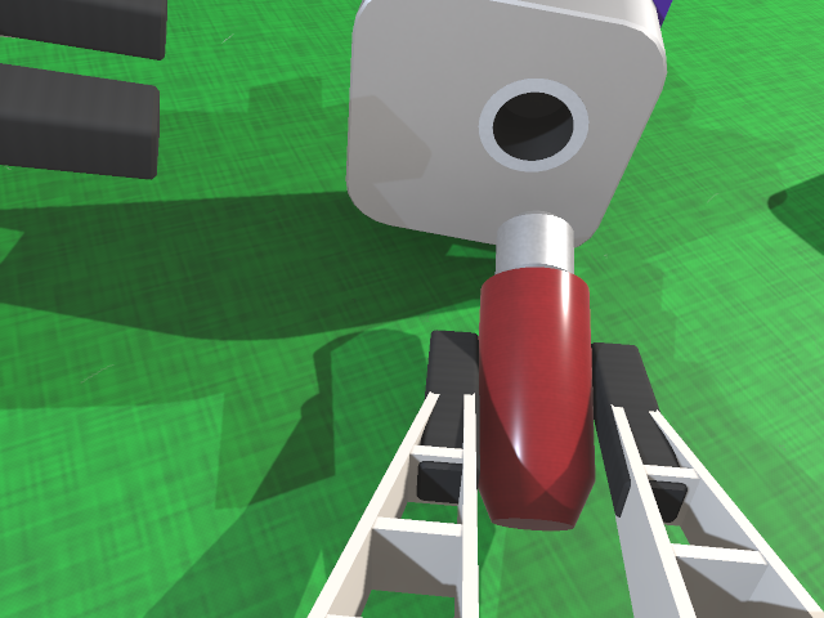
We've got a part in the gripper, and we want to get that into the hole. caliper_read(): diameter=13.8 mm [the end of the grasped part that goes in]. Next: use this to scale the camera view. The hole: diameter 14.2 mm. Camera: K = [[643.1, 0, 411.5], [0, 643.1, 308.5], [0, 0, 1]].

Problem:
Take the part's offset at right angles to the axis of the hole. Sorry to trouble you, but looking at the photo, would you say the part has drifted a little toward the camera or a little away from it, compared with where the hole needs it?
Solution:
away
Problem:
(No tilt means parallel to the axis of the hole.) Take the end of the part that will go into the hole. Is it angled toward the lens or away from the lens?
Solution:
Toward the lens
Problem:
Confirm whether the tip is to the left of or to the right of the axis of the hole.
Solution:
right
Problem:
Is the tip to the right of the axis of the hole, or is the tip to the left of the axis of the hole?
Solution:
right
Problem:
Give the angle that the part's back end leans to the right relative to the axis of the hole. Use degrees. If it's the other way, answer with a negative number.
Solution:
1.2
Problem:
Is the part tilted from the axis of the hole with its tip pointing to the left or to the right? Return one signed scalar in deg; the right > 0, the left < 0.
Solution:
-1.2
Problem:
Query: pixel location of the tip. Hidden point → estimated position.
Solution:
(534, 225)
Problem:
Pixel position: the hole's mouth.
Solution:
(532, 128)
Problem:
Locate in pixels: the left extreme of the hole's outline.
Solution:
(492, 128)
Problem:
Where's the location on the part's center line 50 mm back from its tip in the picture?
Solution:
(532, 505)
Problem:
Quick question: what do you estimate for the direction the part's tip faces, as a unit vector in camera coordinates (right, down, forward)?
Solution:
[0.09, -0.90, 0.43]
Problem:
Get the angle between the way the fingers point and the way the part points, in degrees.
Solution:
31.1°
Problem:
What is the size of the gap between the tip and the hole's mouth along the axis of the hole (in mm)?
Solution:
10.0 mm
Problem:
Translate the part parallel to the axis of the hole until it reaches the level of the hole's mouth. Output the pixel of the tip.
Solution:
(535, 190)
